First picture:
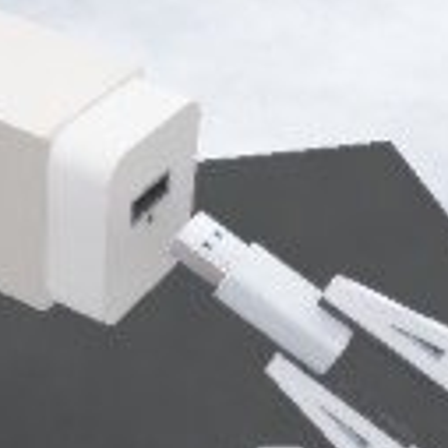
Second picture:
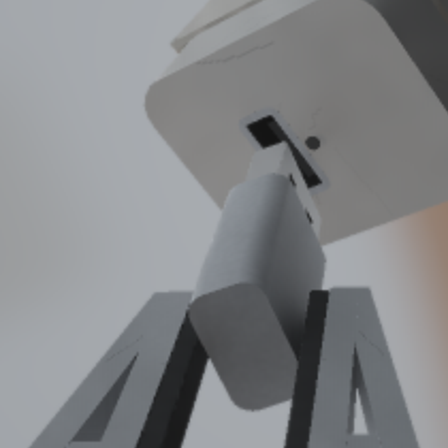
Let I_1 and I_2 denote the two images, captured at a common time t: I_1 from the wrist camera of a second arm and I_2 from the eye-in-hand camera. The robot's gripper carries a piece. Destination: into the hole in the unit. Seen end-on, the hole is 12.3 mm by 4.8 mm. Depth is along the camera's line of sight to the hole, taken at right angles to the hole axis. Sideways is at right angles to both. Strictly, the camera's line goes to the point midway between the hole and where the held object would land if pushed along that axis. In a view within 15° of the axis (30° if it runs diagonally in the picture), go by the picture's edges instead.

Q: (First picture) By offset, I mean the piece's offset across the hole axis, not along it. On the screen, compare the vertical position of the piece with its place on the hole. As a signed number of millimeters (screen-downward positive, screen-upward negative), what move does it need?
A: -3.6 mm
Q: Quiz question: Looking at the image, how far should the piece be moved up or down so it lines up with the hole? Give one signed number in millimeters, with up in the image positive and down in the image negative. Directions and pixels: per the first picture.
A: +3.6 mm
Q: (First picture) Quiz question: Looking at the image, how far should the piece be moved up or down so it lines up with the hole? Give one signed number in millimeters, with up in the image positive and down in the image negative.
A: +3.6 mm
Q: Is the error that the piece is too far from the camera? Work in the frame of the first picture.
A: Yes
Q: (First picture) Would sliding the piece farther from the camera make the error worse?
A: Yes
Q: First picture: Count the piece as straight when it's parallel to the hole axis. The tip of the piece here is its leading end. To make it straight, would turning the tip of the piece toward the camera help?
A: No
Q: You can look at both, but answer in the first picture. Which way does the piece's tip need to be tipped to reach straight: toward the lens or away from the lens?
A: Away from the lens, by 16°.
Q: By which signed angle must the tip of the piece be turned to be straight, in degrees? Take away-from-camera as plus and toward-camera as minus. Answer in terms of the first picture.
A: +16°
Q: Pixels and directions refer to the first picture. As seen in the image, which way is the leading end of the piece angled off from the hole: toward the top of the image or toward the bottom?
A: top
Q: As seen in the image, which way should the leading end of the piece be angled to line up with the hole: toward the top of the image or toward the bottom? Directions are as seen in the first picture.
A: bottom
